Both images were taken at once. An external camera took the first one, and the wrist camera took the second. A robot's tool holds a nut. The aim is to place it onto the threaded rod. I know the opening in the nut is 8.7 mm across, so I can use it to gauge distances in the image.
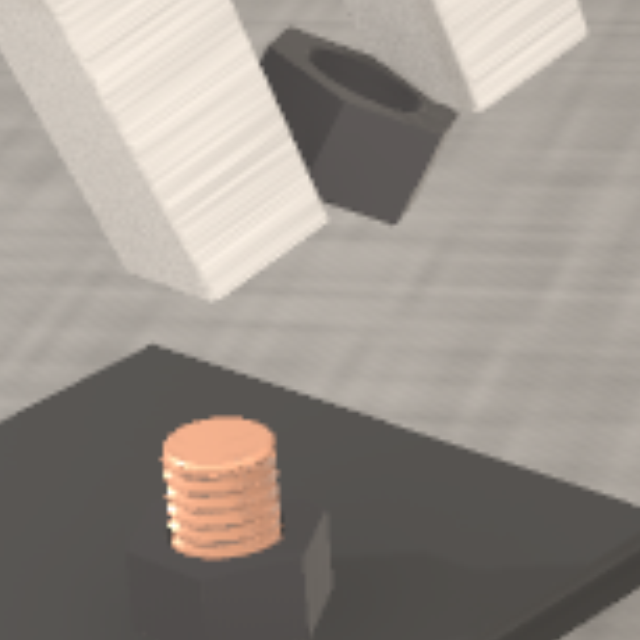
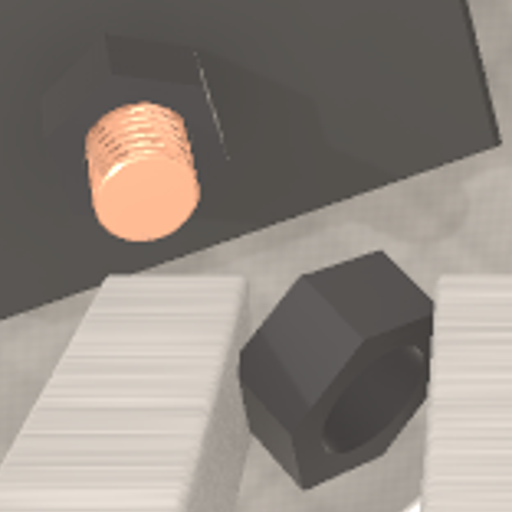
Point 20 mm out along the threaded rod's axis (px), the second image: (177, 373)
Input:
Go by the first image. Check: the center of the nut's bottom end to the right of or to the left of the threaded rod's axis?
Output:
Right
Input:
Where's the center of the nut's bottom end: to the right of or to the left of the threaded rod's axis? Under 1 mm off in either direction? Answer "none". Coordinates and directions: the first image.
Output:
Right
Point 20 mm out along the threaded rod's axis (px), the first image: (191, 168)
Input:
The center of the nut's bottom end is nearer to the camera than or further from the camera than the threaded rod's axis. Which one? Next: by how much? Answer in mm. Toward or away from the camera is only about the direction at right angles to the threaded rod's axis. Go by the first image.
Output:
Further, 4.0 mm
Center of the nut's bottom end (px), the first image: (319, 171)
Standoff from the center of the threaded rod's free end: 17.3 mm
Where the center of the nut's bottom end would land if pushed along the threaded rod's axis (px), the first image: (336, 404)
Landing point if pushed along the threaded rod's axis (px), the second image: (269, 192)
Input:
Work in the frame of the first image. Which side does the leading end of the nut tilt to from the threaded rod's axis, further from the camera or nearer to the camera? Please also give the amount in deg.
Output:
Nearer, 4°
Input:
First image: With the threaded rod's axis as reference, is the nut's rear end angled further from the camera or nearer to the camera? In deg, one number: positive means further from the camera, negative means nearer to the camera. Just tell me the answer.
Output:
4
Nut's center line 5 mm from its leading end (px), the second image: (356, 382)
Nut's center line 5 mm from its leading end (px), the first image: (353, 104)
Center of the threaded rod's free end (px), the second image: (146, 199)
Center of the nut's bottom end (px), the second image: (310, 333)
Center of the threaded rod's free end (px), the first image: (217, 441)
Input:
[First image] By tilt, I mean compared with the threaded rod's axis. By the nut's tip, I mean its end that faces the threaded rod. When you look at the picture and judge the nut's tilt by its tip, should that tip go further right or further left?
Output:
The tip should go further right.
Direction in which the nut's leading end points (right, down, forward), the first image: [-0.40, 0.78, 0.48]
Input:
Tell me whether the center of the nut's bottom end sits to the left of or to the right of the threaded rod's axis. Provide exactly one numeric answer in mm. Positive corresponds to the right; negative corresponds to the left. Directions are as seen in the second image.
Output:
9.0
